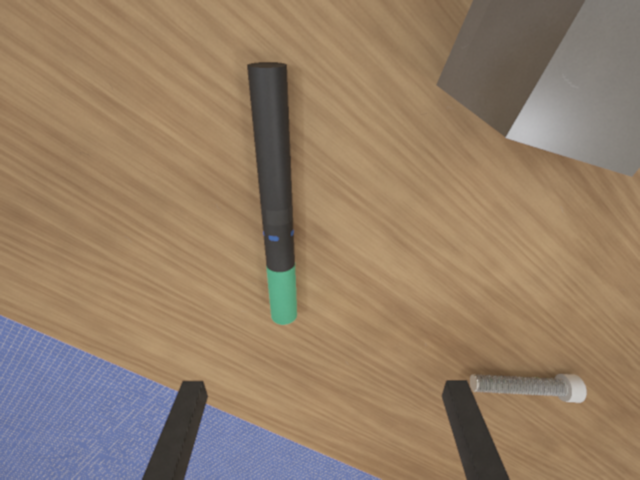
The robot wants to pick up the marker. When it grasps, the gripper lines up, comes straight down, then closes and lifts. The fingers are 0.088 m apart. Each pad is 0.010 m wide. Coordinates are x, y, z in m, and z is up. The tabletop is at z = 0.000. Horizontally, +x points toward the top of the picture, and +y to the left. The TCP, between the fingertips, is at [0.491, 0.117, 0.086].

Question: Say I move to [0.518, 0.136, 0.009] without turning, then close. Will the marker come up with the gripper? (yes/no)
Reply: yes

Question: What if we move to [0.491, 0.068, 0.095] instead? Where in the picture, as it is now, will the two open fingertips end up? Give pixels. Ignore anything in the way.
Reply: [337, 411] and [589, 411]

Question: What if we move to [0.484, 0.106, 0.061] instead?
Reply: [249, 346] and [449, 346]

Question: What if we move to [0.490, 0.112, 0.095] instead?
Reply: [213, 411] and [463, 411]

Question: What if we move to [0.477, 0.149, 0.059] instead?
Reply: [156, 352] and [348, 352]
